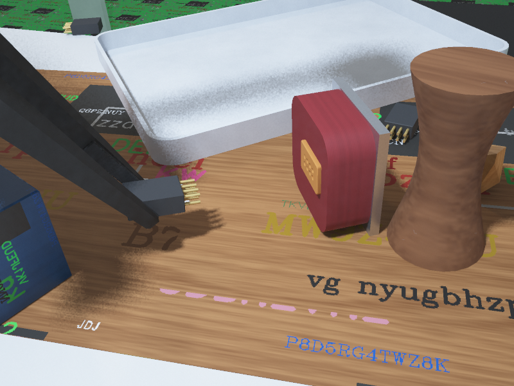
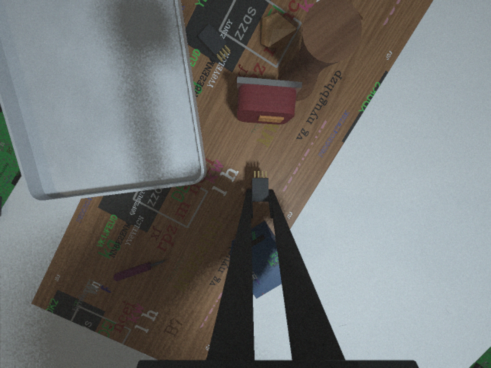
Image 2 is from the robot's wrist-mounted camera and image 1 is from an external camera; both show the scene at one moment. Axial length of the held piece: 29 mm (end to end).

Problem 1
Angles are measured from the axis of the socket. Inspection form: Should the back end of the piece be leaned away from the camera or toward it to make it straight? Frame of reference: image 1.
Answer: The back end should be leaned 6.0° away from the camera.

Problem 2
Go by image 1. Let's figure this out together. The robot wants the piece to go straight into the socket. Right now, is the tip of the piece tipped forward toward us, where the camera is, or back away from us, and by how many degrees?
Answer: Back away from us, 6.0 degrees.

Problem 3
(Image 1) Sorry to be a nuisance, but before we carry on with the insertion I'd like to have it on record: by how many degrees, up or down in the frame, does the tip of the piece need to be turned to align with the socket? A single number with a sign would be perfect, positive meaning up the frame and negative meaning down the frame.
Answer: +2.0°

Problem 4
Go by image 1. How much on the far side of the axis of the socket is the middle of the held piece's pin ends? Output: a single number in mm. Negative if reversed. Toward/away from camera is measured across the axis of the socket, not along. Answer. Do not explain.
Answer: 7.2

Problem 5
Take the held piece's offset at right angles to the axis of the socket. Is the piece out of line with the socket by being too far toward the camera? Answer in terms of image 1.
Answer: No

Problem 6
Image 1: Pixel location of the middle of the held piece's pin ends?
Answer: (197, 190)

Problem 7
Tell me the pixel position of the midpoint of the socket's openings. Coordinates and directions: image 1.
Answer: (308, 167)

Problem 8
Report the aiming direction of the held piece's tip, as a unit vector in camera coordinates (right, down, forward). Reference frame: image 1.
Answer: [0.95, -0.15, 0.26]

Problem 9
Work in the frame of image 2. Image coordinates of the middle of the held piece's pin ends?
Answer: (260, 171)

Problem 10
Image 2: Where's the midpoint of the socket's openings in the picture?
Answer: (270, 120)

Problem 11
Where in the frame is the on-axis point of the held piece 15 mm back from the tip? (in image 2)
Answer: (260, 186)

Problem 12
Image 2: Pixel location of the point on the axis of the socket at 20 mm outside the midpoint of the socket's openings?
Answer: (268, 143)

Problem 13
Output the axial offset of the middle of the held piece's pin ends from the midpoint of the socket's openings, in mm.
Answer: 45.4

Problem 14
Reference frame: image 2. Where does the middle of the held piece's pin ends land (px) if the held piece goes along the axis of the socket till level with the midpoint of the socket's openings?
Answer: (264, 121)

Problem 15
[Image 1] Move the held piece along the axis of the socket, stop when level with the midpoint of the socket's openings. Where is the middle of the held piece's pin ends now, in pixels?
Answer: (304, 170)

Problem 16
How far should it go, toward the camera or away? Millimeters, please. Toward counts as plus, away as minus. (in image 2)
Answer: +4.7 mm

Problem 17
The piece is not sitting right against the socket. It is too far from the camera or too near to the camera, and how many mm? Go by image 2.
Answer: Too far from the camera, by 4.7 mm.
